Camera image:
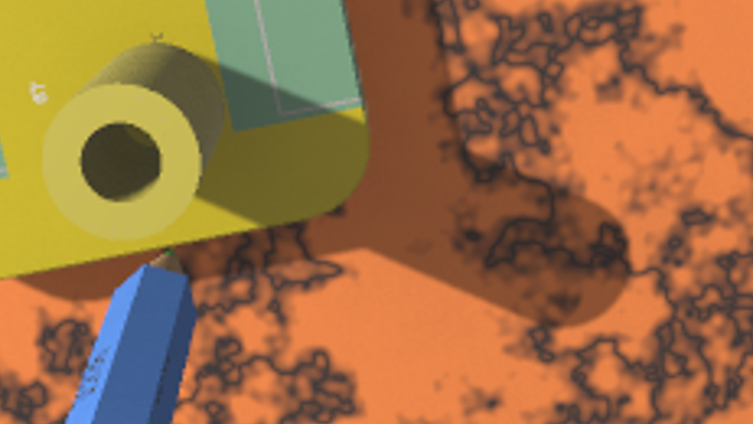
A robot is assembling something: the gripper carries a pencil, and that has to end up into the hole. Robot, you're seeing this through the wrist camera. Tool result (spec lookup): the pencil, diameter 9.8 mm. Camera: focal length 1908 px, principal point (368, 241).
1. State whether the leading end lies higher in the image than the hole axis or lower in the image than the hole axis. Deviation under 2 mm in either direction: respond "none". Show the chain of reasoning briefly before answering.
Leading end at (171, 253), hole at (121, 162)
Gap along the axis ≈ 19.6 mm
Pushed straight in, it lands at (185, 220)
Its miss has a component of 57.8 px toward the bottom of the picture
Scale that way ≈ 7.48 px/mm
Offset = 57.8 / 7.48 = 7.7 mm
Final answer: lower
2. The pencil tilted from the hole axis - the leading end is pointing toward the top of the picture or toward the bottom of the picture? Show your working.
Leading end at (171, 253)
30 mm back along its center line: (143, 344)
If it were straight, that would be at (144, 316)
The difference has a component of 28.4 px toward the bottom of the picture
At about 9.07 px/mm, that's 28.4 / 9.07 = 3.1 mm
Its back end leans asin(3.1 / 30) = 6° that way, so its leading end points toward the top of the picture
Final answer: up
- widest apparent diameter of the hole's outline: 82 px
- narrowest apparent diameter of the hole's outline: 79 px
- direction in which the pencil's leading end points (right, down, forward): [0.00, -0.32, 0.95]
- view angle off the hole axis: 12 degrees
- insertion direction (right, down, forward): [-0.01, -0.22, 0.98]
